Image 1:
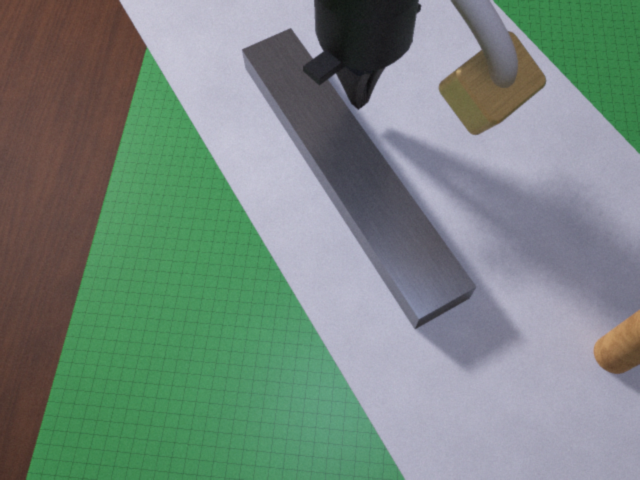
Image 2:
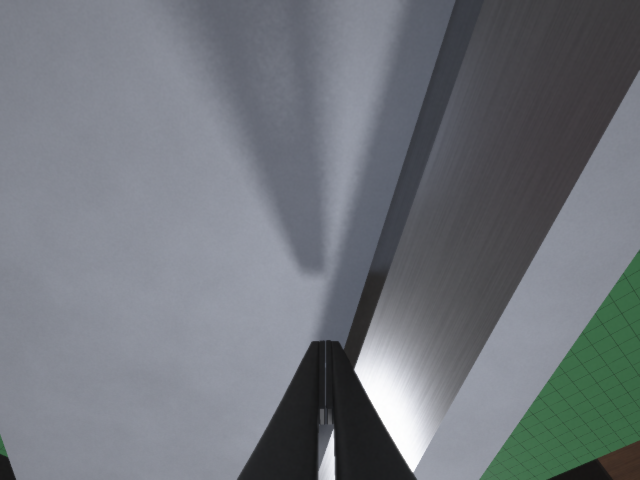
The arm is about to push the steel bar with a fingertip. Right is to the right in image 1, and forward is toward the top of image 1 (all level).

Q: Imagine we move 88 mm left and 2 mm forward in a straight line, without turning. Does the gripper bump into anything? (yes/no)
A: yes
